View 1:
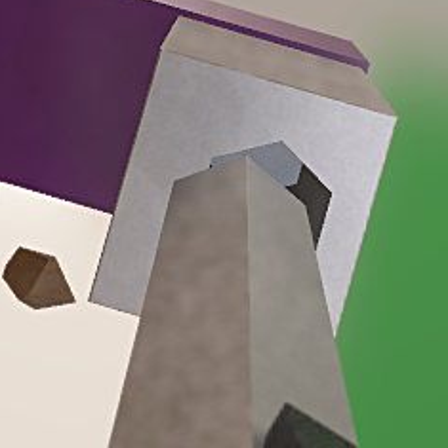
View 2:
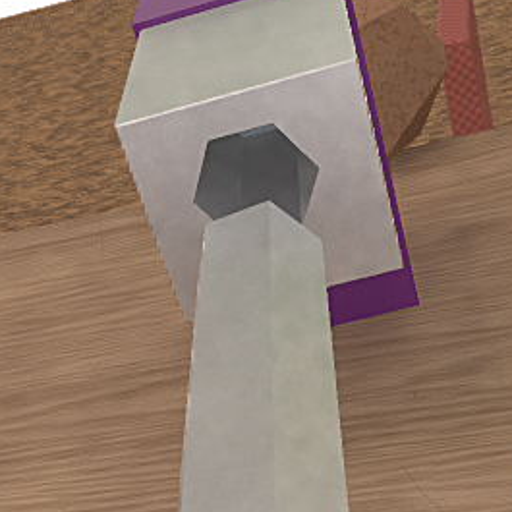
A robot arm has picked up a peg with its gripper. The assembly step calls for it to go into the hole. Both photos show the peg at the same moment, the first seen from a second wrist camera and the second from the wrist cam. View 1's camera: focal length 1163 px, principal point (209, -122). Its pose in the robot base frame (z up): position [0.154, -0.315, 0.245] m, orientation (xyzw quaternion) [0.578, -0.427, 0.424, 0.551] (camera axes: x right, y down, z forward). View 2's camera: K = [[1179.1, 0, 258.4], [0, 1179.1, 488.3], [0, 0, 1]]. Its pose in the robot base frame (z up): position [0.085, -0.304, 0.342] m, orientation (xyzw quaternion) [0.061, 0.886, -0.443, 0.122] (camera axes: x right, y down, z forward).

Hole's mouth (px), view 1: (262, 210)
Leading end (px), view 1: (232, 231)
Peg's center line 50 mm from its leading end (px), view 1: (229, 365)
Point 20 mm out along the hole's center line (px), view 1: (264, 245)
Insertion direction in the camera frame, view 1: [0.03, 0.03, 1.00]
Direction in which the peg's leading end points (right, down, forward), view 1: [0.03, 0.03, 1.00]
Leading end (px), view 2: (258, 262)
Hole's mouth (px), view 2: (255, 185)
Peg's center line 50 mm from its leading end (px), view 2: (258, 428)
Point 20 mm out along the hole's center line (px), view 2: (255, 232)
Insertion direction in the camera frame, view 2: [0.00, -0.60, 0.80]
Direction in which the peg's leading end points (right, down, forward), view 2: [0.00, -0.60, 0.80]
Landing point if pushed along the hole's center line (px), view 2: (258, 212)
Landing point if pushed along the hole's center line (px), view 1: (233, 196)
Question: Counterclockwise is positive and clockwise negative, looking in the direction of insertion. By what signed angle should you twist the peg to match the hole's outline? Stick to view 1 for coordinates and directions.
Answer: -5.9°
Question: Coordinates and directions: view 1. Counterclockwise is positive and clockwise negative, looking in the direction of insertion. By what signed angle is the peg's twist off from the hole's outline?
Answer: +5.9°
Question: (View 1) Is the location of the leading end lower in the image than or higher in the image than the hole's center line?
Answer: Higher
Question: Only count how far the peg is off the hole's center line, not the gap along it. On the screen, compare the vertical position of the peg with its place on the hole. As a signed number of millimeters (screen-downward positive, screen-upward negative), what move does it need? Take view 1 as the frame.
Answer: +2.2 mm
